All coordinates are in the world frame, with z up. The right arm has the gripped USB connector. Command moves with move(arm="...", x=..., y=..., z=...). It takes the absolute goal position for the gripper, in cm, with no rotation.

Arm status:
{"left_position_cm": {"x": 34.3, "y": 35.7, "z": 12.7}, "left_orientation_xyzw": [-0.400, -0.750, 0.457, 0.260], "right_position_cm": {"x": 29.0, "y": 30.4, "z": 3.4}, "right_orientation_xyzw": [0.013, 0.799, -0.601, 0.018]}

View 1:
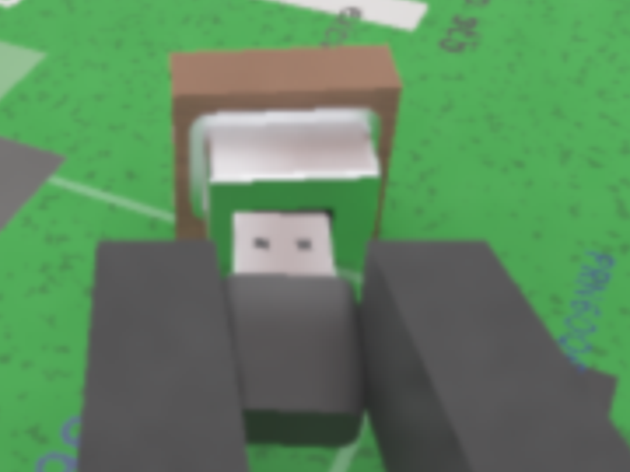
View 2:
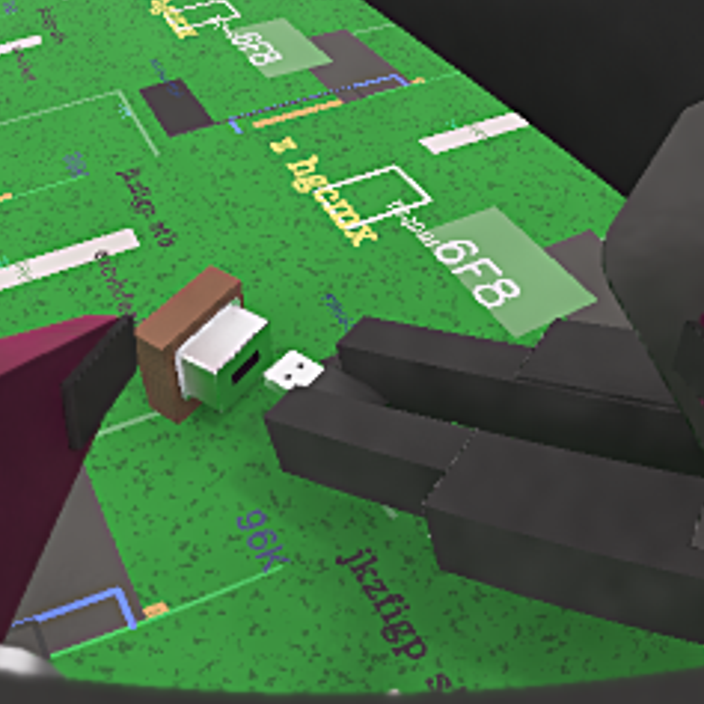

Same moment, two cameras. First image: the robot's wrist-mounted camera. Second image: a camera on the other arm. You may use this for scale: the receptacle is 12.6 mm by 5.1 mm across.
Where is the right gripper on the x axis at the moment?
29.0 cm

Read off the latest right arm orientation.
[0.013, 0.799, -0.601, 0.018]
